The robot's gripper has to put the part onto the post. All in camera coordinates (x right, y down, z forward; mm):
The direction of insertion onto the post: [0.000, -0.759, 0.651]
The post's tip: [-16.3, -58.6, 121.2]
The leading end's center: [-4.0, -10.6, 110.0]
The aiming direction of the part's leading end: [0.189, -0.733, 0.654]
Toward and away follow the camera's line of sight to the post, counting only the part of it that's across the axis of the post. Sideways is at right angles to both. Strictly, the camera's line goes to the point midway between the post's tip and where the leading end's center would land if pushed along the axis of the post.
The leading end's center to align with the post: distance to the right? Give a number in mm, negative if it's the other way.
-15.7
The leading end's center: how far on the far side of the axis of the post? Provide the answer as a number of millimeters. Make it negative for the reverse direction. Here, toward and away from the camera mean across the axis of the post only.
20.6
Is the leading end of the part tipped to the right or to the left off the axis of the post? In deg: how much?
right, 11 degrees
